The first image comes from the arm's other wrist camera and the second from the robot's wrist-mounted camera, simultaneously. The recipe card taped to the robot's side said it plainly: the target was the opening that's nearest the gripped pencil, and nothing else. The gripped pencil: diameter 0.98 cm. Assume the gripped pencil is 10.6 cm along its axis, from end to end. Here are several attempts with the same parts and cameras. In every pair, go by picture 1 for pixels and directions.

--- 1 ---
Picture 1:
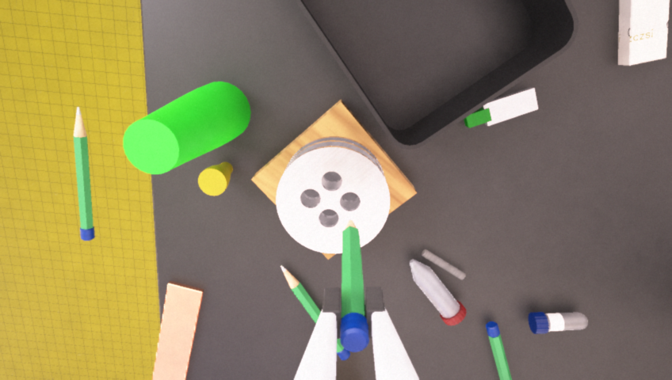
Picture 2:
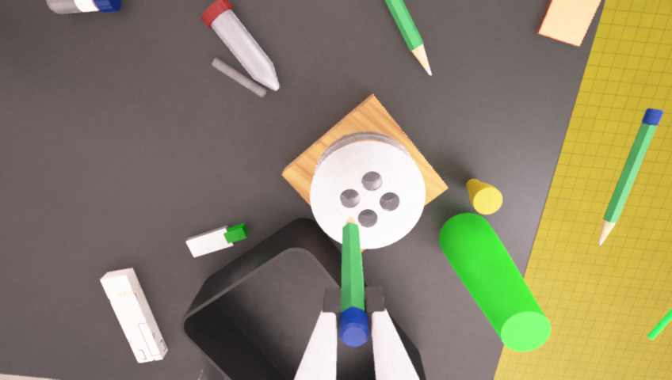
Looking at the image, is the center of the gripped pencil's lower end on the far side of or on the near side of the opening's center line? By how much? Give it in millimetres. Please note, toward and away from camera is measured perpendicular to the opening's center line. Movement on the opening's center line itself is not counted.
0.0 mm
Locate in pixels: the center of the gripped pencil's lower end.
(350, 218)
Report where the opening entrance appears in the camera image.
(350, 201)

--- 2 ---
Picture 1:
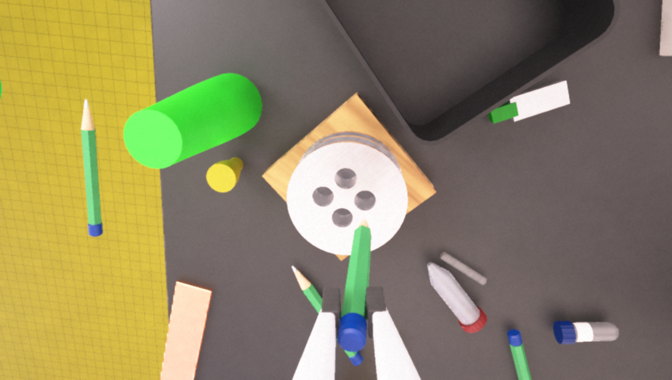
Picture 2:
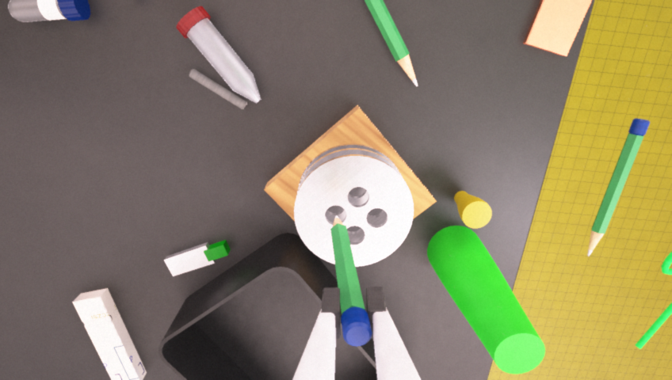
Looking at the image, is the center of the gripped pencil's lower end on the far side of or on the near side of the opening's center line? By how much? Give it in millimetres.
5.1 mm to the far side
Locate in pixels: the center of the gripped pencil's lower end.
(364, 217)
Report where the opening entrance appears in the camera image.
(365, 200)
